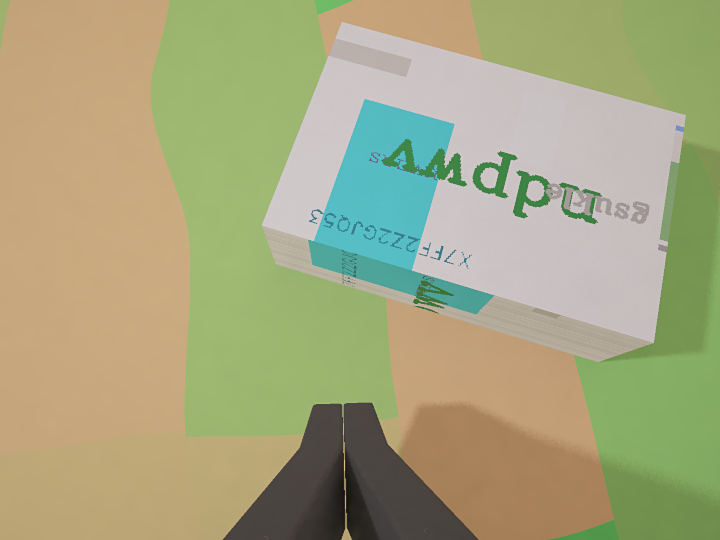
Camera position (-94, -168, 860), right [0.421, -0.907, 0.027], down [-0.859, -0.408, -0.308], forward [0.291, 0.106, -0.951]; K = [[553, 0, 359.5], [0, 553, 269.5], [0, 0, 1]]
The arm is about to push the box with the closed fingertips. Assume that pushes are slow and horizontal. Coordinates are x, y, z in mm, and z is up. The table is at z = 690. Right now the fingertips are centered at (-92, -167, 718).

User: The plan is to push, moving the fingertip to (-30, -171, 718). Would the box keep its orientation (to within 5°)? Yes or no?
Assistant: Yes

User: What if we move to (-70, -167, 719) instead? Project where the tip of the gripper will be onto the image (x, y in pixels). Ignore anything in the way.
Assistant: (380, 360)

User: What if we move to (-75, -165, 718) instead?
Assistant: (362, 374)

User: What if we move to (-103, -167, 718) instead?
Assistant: (325, 483)

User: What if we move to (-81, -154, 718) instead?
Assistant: (314, 376)

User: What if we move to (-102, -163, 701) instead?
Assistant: (313, 467)
